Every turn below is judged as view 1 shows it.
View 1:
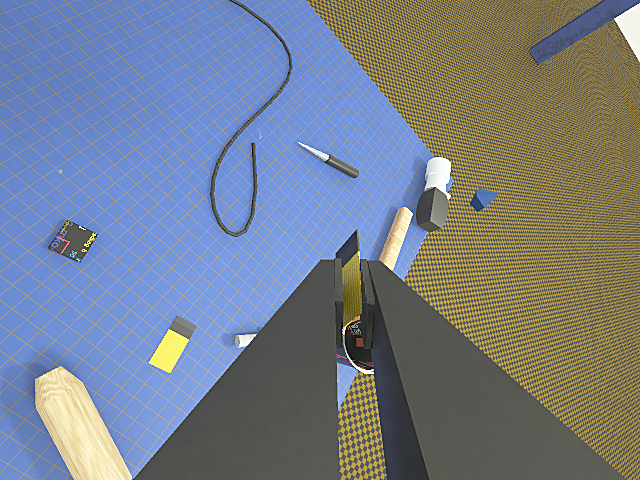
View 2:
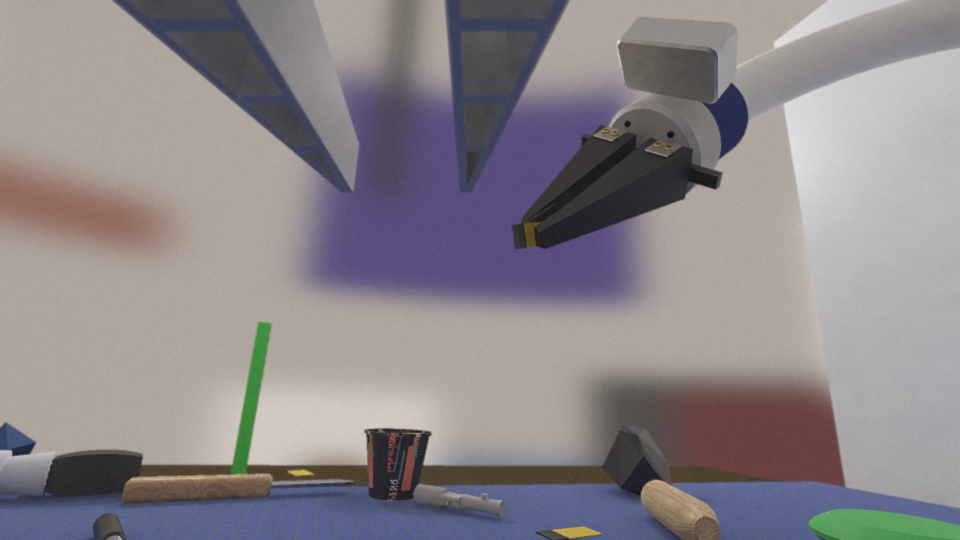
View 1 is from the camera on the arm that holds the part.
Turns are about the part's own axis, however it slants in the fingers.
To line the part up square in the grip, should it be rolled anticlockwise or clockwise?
anticlockwise

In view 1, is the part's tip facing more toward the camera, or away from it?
away

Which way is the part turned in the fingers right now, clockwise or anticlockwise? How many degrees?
clockwise, 28°
